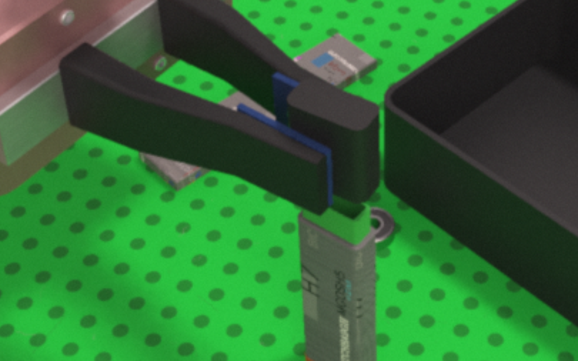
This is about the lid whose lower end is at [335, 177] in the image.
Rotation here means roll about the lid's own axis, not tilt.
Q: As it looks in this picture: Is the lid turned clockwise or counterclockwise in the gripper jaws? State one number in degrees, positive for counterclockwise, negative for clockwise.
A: 5.9

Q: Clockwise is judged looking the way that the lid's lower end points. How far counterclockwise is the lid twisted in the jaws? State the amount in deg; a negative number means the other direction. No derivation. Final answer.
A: 5.9

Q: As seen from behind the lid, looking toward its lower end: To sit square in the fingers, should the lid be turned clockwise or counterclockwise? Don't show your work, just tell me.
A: clockwise

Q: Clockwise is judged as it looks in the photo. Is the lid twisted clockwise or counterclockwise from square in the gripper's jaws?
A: counterclockwise
